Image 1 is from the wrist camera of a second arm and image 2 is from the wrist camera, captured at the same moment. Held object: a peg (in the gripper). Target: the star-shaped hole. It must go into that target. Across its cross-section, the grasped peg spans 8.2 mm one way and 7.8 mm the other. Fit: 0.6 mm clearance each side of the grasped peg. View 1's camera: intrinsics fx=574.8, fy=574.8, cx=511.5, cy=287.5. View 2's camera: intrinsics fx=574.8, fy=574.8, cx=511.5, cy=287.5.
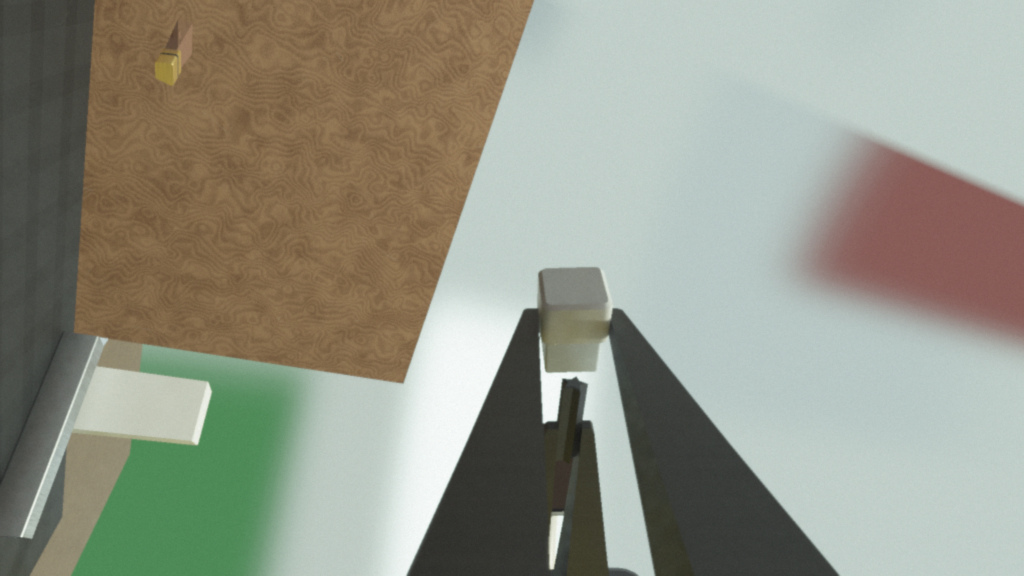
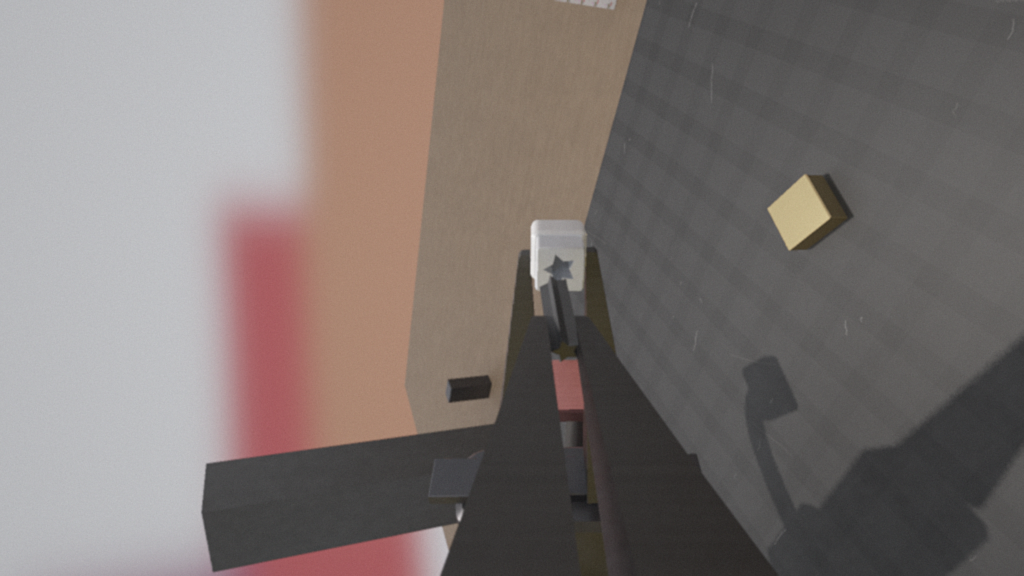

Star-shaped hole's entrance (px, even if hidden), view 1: x=568, y=354
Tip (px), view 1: x=574, y=382
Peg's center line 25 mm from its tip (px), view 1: x=565, y=445
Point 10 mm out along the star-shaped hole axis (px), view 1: x=566, y=378
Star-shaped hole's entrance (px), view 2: x=560, y=269
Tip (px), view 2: x=553, y=285
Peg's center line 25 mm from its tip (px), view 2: x=563, y=340
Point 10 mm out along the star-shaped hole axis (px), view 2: x=561, y=281
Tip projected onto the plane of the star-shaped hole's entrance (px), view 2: x=552, y=272
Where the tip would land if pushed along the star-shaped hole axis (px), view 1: x=576, y=356
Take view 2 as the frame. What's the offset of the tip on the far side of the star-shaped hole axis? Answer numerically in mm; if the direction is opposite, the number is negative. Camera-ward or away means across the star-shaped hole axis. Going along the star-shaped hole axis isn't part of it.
0.5
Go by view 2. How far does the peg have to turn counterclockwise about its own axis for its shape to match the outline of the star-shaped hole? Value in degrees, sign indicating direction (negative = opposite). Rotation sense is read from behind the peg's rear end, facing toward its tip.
0
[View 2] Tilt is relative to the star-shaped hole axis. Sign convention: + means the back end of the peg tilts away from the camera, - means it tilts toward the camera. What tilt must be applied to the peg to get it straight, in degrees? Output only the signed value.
-12
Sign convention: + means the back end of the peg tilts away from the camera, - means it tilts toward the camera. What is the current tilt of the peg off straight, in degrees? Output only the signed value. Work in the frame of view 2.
+12
